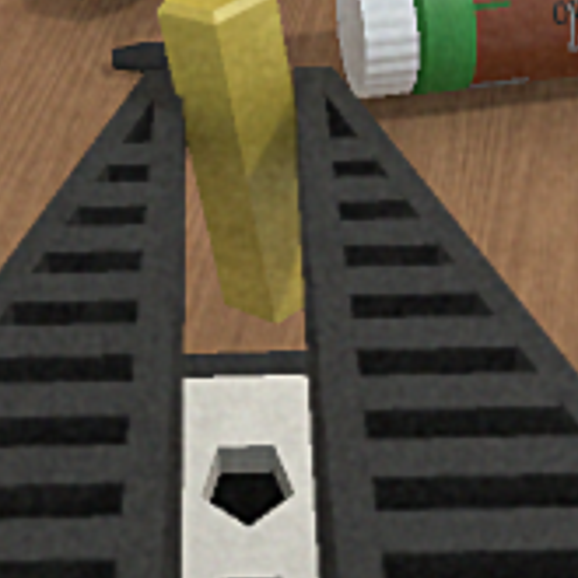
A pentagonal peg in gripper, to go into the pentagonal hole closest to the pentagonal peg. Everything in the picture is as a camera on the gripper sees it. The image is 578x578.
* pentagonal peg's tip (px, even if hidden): (276, 292)
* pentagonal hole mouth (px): (247, 481)
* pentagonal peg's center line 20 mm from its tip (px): (251, 165)
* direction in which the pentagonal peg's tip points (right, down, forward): [0.16, 0.84, 0.52]
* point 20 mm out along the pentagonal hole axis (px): (245, 407)
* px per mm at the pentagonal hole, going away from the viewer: 6.1
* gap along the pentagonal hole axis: 46.7 mm
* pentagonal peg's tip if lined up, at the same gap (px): (243, 288)
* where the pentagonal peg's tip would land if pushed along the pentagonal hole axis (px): (275, 485)
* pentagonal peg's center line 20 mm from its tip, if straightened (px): (277, 184)
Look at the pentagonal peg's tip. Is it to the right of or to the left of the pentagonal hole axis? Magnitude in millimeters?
4.2 mm right
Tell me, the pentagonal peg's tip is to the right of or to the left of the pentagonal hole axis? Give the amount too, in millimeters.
4.2 mm right
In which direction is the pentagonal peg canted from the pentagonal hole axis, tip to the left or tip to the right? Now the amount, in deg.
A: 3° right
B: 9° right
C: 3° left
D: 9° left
B
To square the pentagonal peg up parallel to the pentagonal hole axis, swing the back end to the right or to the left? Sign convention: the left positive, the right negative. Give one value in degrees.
-9
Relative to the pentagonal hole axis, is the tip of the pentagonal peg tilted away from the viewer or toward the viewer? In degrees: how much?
10° toward
